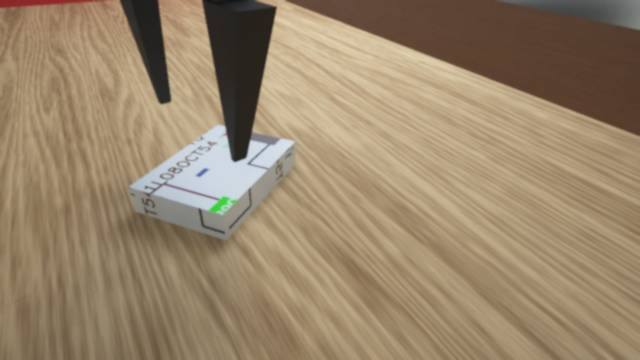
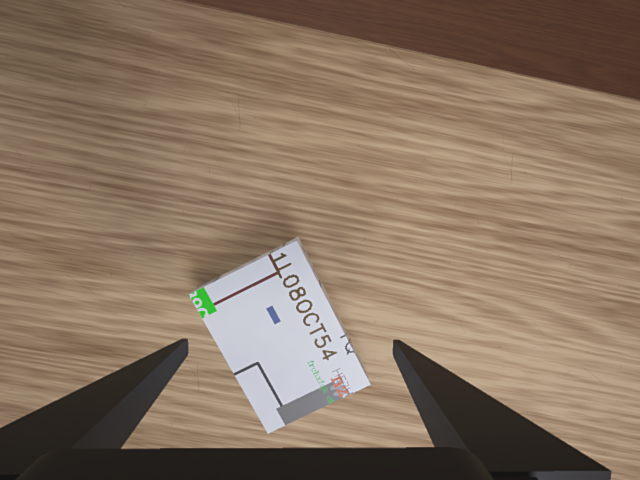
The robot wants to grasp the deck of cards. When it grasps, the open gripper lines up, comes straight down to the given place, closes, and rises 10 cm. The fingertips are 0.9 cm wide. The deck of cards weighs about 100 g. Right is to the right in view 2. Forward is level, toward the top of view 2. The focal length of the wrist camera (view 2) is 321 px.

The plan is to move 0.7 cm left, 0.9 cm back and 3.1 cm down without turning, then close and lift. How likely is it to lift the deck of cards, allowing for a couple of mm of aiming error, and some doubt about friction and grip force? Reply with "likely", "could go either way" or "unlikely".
could go either way

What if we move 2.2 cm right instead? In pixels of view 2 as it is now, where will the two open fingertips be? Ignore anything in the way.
[233, 345] and [437, 346]

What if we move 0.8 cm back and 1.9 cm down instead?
[202, 344] and [383, 345]

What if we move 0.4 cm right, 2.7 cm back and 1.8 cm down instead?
[210, 377] and [390, 378]

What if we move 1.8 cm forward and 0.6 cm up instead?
[181, 314] and [396, 316]

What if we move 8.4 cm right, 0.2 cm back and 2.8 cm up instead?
[368, 377] and [607, 377]
